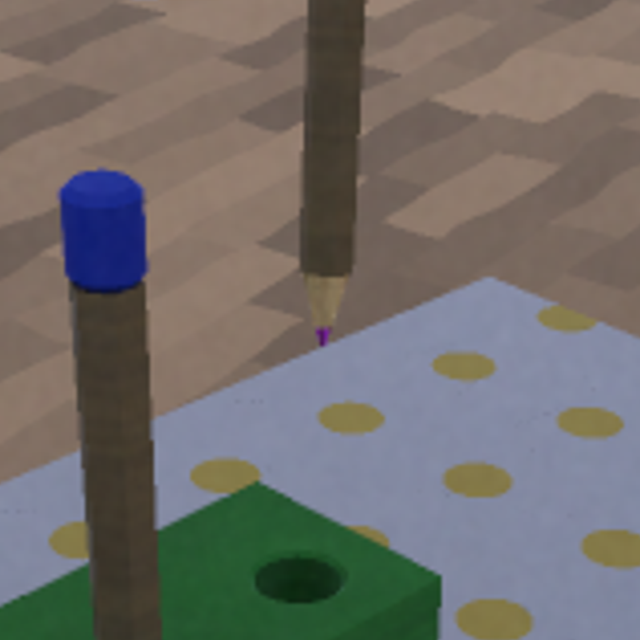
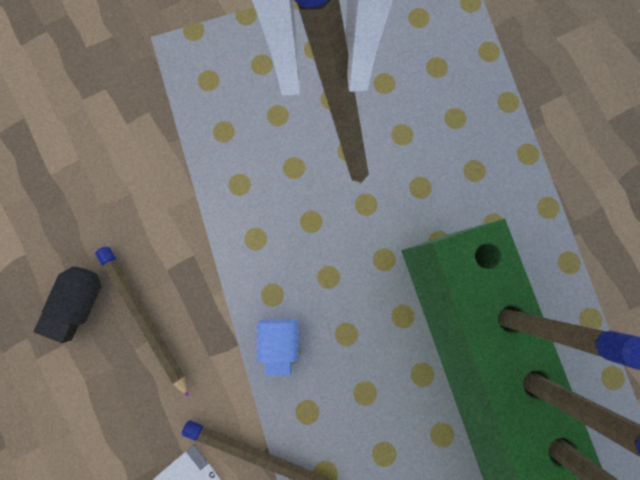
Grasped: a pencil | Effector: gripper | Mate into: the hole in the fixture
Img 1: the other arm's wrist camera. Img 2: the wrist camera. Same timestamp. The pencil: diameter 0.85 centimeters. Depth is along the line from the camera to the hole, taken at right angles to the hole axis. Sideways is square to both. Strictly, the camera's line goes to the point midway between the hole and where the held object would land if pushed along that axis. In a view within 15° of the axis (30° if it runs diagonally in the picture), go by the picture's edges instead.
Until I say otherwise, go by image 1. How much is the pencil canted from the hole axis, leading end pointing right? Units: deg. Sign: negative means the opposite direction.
-2
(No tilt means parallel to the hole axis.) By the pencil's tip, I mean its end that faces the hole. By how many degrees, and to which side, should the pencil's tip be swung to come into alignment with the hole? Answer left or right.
2 degrees, right
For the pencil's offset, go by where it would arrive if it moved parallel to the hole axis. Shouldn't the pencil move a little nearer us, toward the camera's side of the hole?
Yes
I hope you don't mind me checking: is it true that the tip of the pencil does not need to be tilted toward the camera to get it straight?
Yes
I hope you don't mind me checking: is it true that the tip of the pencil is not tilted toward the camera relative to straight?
No
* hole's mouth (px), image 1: (298, 576)
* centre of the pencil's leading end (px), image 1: (322, 345)
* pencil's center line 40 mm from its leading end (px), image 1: (334, 66)
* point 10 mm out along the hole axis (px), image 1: (299, 507)
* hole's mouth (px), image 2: (488, 256)
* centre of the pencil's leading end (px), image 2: (361, 183)
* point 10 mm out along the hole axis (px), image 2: (500, 255)
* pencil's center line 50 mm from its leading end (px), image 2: (346, 120)
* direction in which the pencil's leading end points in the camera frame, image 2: [0.20, 0.22, 0.95]
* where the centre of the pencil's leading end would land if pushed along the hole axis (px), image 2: (360, 183)
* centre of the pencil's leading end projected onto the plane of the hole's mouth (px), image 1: (322, 352)
